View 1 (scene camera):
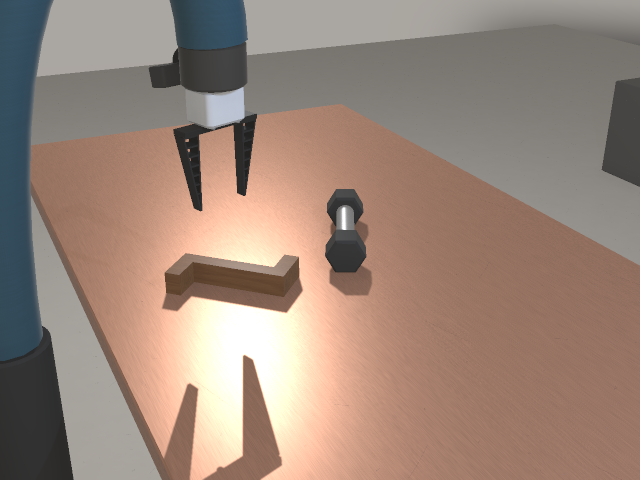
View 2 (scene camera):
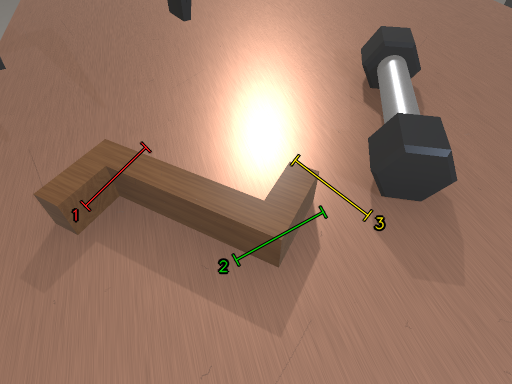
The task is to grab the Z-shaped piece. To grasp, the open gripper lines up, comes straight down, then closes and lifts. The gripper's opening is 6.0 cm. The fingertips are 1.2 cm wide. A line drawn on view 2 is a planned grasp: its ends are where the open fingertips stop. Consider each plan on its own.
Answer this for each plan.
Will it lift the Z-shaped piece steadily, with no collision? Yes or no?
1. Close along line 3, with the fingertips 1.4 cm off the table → No
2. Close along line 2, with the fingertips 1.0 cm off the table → No
